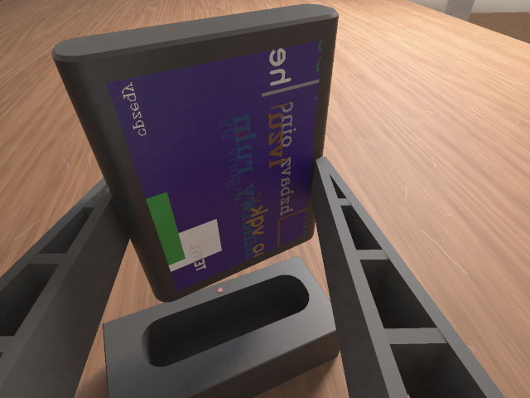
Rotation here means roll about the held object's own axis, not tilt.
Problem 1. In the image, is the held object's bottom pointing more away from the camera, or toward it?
Away

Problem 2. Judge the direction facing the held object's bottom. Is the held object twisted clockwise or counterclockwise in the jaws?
Clockwise

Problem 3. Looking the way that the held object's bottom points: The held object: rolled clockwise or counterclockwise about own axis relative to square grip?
Counterclockwise
